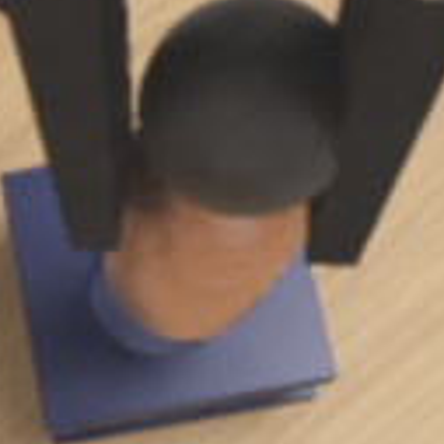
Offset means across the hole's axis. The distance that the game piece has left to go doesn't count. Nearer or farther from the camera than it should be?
nearer
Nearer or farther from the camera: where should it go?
farther
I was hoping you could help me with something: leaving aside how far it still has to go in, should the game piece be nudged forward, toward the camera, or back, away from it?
back
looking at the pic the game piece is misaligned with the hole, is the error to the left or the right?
to the right
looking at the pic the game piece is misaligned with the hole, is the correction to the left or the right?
to the left
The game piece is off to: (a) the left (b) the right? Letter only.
b
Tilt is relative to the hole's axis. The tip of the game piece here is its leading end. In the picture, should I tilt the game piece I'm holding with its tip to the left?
No
